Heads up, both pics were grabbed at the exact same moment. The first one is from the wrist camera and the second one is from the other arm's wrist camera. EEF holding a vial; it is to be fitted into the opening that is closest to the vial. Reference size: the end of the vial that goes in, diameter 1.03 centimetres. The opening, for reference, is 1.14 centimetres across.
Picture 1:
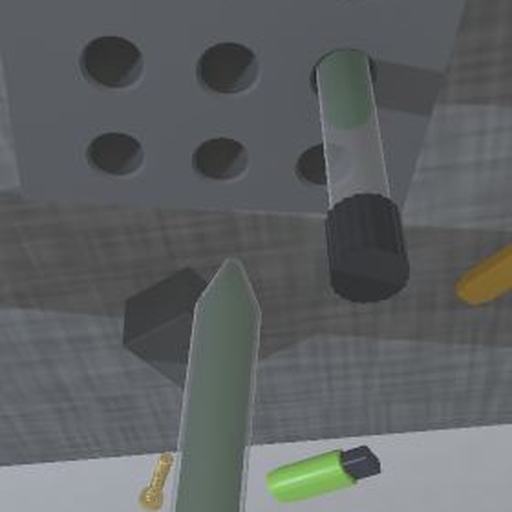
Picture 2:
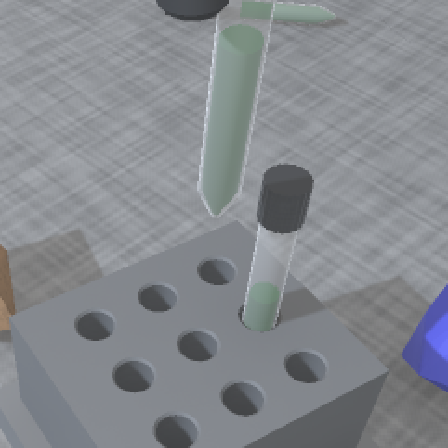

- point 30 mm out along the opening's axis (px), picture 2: (207, 273)
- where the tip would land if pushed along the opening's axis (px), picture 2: (199, 343)
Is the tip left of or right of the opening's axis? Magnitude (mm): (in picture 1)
0 mm
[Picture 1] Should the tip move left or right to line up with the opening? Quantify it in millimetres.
0 mm
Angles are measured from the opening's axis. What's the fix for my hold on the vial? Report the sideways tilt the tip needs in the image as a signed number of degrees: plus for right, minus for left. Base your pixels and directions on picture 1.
-5°
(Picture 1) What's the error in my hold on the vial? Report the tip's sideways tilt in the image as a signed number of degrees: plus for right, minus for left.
5°
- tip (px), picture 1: (233, 262)
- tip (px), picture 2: (215, 213)
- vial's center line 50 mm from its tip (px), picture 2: (240, 48)
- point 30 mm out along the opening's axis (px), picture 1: (230, 176)
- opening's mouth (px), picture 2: (198, 344)
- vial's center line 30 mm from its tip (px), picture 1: (215, 430)
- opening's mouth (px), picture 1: (229, 71)
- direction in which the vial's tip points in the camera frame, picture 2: [0.03, 0.51, 0.86]
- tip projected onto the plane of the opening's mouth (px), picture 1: (230, 70)
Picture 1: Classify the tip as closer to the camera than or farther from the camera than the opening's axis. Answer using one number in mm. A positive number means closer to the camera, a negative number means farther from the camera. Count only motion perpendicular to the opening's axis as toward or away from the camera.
0
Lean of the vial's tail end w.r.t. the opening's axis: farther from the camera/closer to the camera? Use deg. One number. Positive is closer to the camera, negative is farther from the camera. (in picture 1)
-6
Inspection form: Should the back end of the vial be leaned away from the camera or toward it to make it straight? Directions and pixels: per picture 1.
The back end should be leaned 6° toward the camera.
